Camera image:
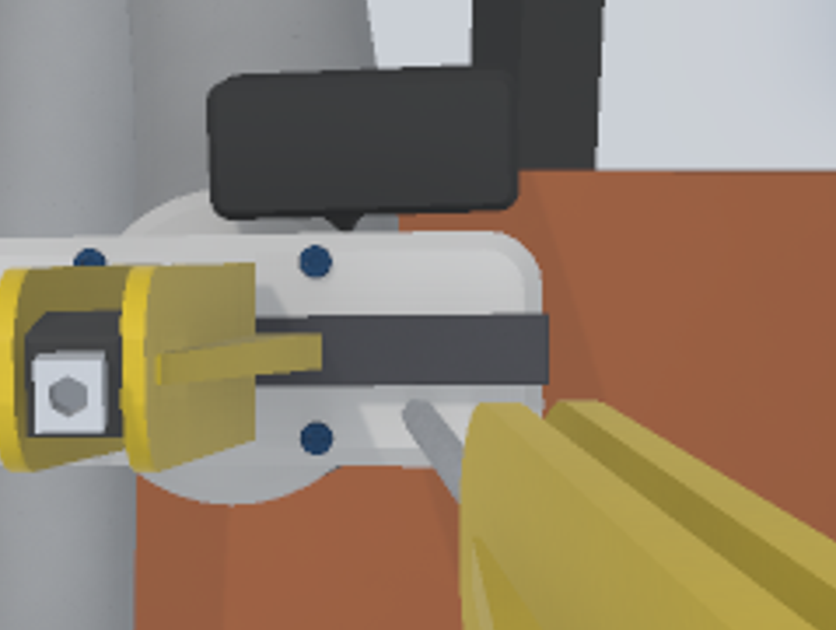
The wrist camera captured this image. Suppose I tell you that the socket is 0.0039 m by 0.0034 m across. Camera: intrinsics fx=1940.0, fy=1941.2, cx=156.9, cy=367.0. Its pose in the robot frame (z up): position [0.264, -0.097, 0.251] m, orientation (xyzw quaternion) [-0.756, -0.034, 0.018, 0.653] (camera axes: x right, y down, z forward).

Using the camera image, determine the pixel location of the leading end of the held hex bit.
[417, 414]

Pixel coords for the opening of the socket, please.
[68, 396]

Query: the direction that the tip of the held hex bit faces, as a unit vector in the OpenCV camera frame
[0.00, -0.16, 0.99]

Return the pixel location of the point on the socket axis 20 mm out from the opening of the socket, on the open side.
[43, 439]

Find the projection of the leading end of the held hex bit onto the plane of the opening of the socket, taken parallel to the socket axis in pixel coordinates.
[417, 413]

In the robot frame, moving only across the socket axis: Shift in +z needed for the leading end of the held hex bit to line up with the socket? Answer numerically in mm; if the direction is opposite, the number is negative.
0.7

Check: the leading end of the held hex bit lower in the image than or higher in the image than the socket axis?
lower

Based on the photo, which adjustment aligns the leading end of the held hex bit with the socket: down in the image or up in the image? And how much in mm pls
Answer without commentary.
1.2 mm up

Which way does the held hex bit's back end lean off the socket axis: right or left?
right

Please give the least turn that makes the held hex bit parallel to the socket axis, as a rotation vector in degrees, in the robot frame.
[0, 0, -3]

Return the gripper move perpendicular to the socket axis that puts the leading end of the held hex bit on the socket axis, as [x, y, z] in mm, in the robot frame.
[-31.6, -0.6, 0.7]

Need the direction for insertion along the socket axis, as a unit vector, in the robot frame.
[-0.02, 1.00, 0.01]

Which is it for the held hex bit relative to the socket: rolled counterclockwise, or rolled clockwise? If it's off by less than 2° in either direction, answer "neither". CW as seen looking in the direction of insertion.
counterclockwise
